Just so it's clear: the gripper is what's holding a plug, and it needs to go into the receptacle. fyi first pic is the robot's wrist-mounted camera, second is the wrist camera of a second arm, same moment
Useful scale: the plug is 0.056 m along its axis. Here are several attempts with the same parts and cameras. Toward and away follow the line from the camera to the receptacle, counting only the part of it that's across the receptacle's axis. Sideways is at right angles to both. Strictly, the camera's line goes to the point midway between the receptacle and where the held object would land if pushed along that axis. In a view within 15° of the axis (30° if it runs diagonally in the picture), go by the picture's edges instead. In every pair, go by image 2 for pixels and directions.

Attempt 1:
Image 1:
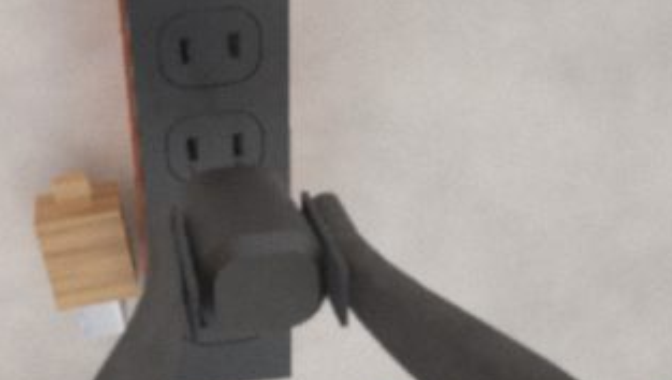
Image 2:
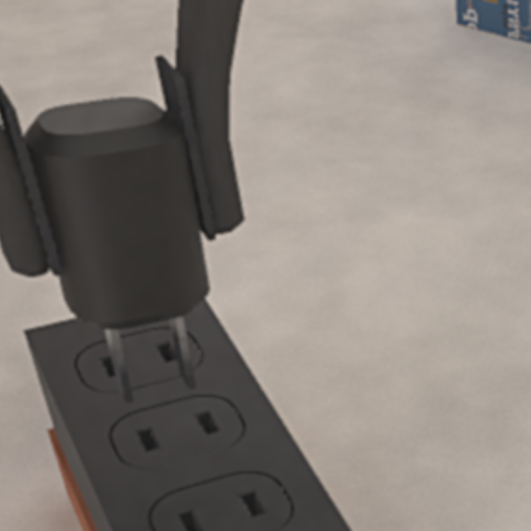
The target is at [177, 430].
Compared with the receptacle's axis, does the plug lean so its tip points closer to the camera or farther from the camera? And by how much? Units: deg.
6° closer

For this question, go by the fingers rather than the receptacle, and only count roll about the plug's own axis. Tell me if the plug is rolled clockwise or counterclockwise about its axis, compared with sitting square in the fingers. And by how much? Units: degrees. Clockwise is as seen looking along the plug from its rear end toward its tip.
0°

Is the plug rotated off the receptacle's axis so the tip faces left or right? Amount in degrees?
1° left

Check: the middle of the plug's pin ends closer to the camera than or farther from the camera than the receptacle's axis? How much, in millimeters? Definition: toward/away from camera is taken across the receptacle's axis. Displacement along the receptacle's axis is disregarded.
1 mm closer
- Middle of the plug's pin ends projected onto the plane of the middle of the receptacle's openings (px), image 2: [168, 434]
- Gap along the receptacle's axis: 12 mm

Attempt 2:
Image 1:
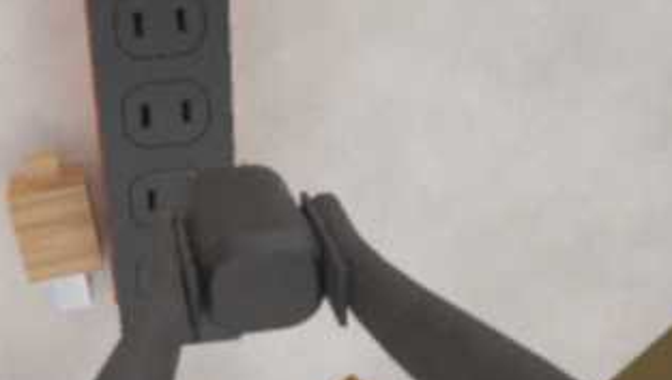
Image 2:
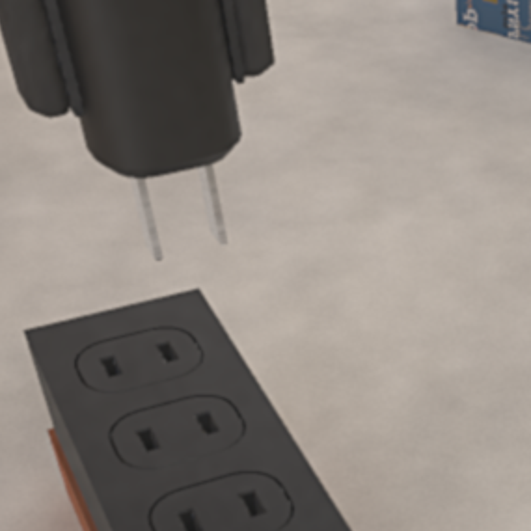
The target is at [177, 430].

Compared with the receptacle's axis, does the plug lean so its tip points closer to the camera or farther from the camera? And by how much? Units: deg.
3° closer

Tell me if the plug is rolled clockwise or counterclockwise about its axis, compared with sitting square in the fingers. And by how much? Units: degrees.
0°

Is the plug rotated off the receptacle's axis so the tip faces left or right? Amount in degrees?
1° right

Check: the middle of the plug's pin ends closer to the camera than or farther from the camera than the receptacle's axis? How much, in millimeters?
2 mm farther
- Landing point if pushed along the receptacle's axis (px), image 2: [222, 418]
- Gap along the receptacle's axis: 41 mm

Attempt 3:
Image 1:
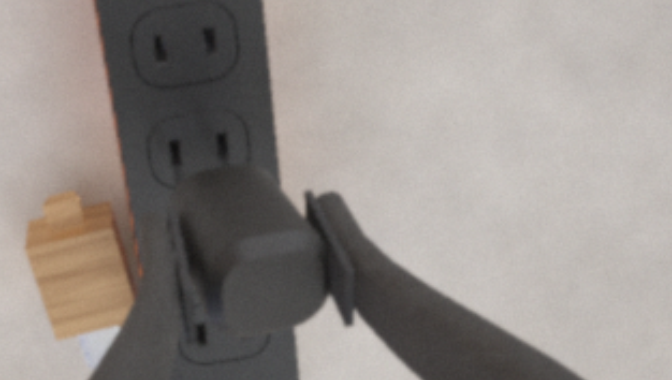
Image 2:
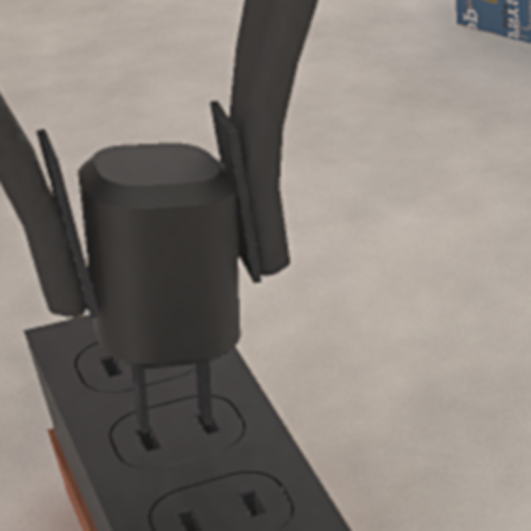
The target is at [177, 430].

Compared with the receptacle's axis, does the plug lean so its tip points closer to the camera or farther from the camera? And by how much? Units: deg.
2° closer

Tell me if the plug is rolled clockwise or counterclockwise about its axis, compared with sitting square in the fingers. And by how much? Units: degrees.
0°

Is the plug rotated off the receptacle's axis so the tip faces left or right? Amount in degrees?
7° left

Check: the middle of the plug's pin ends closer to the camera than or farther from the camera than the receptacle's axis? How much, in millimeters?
4 mm closer
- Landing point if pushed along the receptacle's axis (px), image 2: [179, 441]
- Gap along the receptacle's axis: 5 mm

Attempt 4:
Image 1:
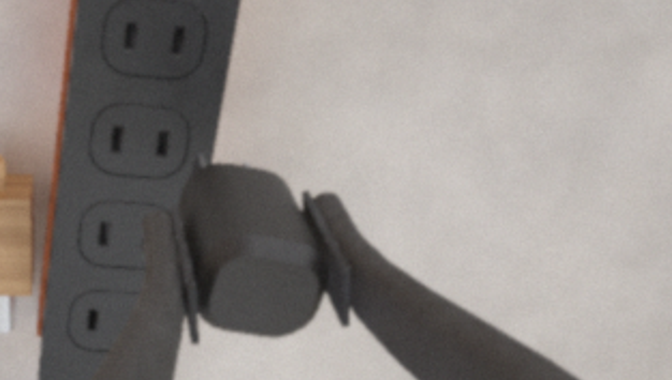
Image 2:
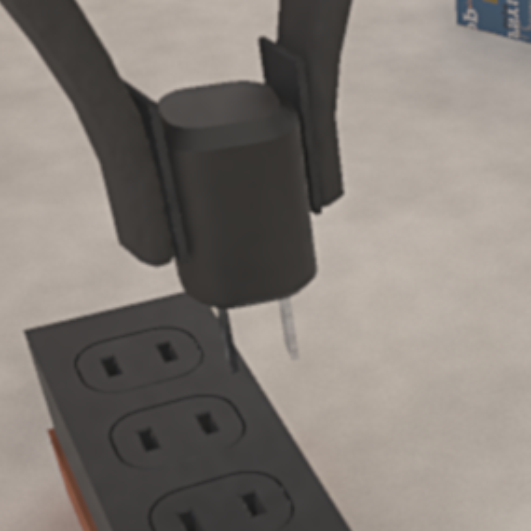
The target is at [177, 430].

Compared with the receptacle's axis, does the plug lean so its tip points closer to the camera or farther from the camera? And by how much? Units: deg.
0°

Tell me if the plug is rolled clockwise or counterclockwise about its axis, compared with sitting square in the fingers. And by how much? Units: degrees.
18° clockwise

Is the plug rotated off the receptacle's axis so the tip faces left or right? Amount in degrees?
0°

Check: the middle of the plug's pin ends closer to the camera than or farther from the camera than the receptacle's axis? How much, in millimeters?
4 mm farther
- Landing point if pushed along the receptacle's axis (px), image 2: [270, 404]
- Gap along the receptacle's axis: 12 mm
